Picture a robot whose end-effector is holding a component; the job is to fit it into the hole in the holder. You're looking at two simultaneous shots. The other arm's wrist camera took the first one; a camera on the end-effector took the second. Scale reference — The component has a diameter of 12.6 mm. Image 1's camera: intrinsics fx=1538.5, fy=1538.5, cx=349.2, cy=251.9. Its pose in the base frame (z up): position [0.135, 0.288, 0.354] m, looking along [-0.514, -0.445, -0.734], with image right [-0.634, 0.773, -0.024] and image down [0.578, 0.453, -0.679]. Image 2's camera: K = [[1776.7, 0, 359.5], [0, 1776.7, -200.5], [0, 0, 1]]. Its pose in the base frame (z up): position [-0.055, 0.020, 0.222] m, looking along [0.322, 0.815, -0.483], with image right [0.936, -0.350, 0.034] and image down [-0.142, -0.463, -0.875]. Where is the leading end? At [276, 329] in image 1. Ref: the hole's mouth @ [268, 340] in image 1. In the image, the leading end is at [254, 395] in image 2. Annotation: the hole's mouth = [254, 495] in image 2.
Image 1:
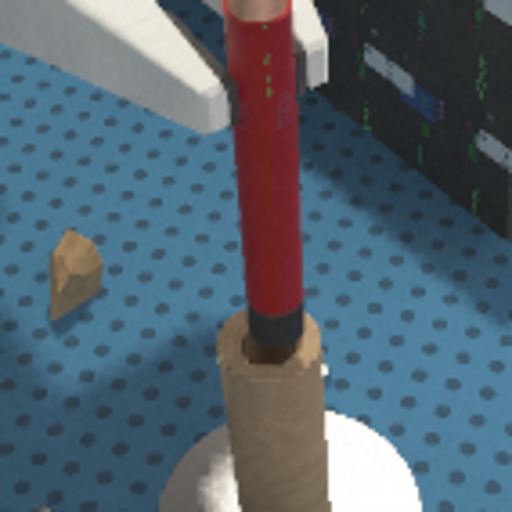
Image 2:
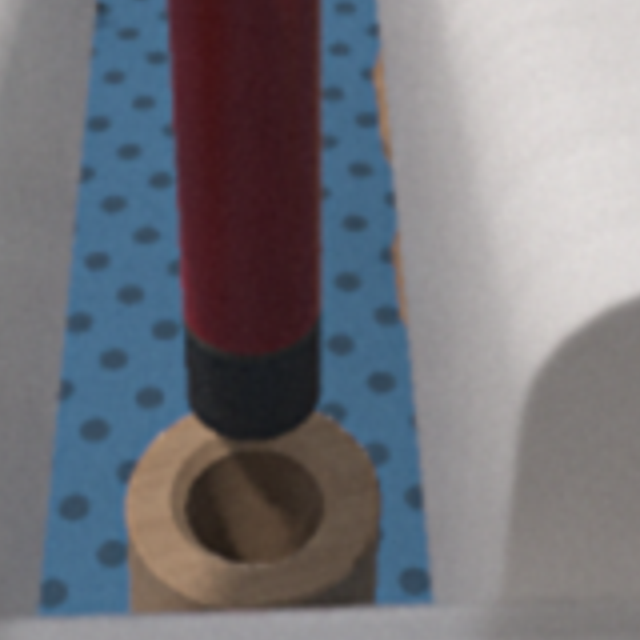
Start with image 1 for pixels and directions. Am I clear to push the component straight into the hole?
Not yet. Move the component 2.0 mm left and 3.8 mm away from the camera. Then push it straight in.
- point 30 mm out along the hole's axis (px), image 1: [260, 250]
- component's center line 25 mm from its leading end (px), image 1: [272, 251]
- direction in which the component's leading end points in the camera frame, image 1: [0.00, 0.69, 0.73]
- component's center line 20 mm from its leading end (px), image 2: [250, 232]
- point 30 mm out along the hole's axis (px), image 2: [256, 252]
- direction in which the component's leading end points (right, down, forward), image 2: [-0.01, 0.88, 0.48]
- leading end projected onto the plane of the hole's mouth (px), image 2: [254, 458]
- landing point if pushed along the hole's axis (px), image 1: [279, 352]
